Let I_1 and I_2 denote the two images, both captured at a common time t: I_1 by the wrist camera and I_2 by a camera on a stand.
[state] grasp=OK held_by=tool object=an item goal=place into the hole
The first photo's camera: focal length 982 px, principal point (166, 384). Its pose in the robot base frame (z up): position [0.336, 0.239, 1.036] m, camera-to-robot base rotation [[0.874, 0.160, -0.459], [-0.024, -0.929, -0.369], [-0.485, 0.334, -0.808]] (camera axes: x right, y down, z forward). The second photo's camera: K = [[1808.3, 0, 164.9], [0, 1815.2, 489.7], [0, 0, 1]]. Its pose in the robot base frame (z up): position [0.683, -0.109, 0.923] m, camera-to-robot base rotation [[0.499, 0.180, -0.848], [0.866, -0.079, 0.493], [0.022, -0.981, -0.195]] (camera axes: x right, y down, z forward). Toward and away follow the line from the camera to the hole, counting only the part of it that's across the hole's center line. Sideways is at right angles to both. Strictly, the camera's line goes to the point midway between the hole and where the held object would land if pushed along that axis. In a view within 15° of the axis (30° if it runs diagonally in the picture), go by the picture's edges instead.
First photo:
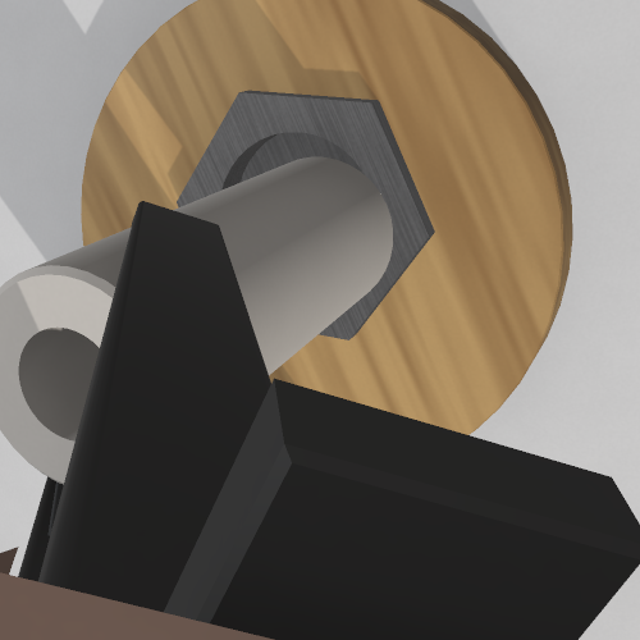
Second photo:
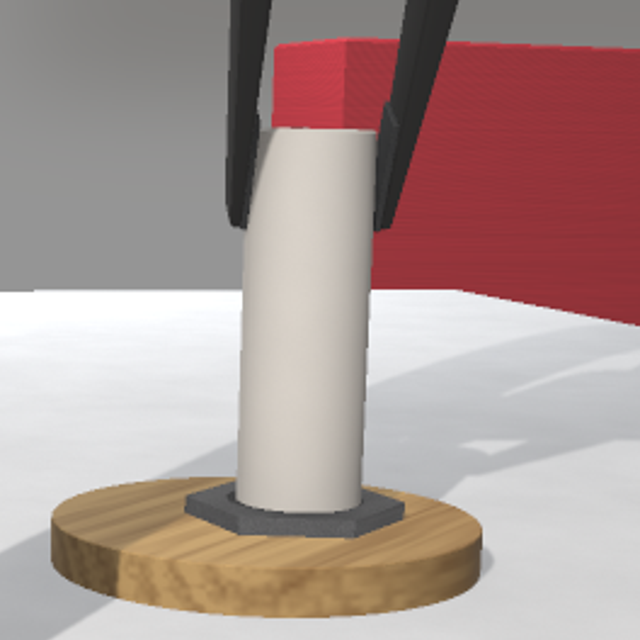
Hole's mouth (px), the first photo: (294, 218)
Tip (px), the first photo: (318, 234)
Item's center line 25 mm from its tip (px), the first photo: (277, 259)
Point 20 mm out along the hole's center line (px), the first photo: (261, 236)
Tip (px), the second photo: (298, 499)
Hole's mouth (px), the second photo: (294, 498)
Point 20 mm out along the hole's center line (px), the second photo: (297, 431)
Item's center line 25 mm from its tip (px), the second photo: (301, 414)
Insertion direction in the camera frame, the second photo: [-0.02, 0.98, 0.19]
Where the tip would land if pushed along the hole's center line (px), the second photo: (298, 503)
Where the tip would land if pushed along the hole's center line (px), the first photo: (319, 233)
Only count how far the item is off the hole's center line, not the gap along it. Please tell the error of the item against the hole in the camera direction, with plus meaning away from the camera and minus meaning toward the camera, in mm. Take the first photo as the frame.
-3.9 mm
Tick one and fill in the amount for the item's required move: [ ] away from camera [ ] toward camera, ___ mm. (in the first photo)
Away from camera, 3.9 mm
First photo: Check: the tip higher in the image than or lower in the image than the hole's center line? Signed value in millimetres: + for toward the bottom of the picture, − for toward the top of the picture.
6.0
